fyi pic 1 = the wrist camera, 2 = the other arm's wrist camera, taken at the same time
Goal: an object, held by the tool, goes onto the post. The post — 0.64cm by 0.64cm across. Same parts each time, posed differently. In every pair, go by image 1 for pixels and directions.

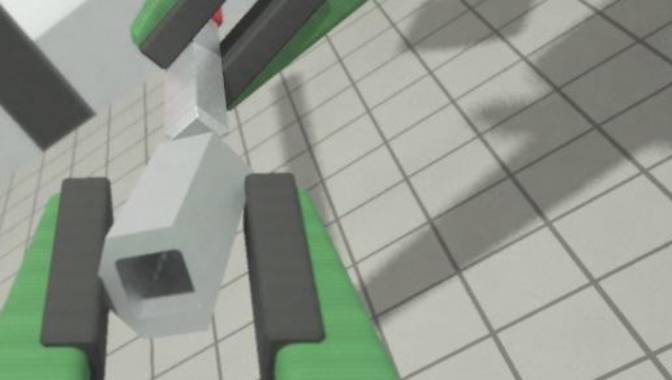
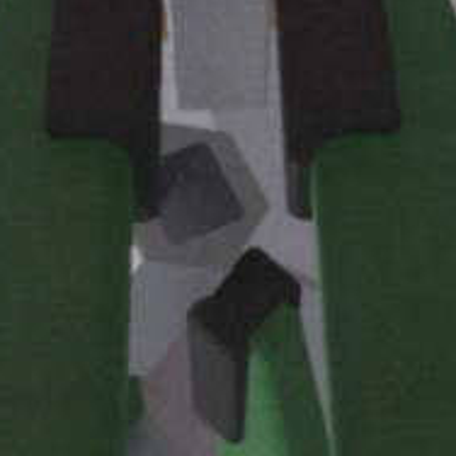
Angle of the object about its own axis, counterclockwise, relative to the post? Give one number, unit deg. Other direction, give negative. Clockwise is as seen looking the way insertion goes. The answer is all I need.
-28
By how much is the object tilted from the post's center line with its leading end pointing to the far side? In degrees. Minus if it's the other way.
+14
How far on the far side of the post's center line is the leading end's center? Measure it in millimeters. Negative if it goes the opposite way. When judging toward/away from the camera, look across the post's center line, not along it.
-3.6

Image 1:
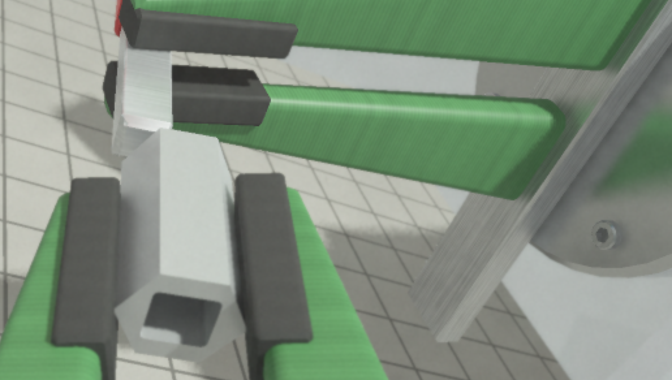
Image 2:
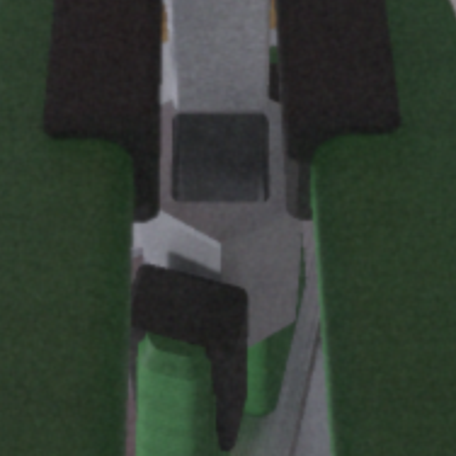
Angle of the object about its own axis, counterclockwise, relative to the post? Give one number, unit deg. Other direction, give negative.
+1
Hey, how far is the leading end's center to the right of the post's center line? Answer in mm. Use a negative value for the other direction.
+4.3
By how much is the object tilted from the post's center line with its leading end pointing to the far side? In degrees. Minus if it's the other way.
0
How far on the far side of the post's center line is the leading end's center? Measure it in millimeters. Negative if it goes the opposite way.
+0.9
